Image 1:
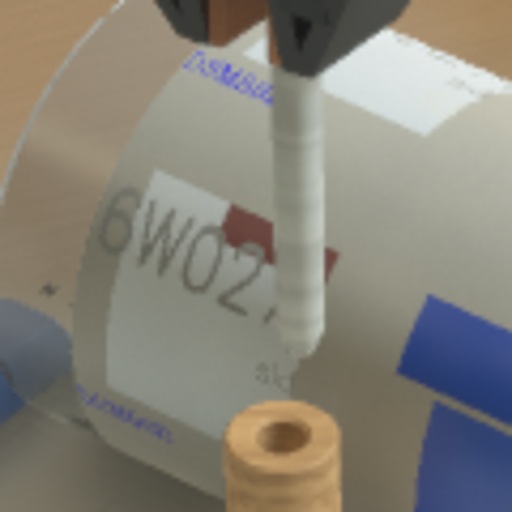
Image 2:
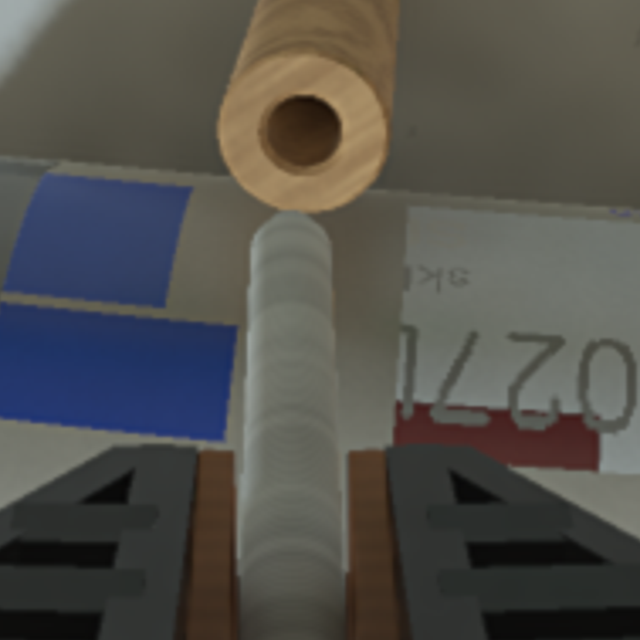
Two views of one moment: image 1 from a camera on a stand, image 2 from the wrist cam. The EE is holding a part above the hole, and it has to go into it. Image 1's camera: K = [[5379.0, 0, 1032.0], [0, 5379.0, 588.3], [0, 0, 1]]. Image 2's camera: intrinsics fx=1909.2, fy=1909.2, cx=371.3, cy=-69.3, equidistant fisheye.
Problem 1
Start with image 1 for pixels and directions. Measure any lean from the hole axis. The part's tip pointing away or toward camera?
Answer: toward
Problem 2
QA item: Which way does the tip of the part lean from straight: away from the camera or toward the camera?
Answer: The tip leans 8° toward the camera.
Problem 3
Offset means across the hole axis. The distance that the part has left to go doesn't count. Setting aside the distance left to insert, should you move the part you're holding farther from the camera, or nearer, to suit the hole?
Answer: Nearer
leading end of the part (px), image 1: (300, 349)
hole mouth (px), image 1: (281, 434)
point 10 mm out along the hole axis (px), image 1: (280, 370)
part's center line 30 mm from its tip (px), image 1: (297, 129)
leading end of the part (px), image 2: (291, 228)
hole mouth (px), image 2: (304, 133)
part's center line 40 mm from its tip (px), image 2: (292, 553)
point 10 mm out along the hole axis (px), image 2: (295, 175)
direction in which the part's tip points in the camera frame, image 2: [-0.04, -0.32, 0.95]
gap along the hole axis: 10.6 mm
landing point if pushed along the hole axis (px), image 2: (300, 180)
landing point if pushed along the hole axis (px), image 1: (302, 417)
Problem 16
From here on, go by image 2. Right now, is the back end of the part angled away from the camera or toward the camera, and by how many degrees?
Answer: Away from the camera, 6 degrees
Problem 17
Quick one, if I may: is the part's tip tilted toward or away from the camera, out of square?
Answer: Toward
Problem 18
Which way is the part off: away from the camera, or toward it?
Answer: away
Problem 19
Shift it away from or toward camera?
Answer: Toward
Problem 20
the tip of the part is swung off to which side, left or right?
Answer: left
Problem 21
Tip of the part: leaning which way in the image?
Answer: Left
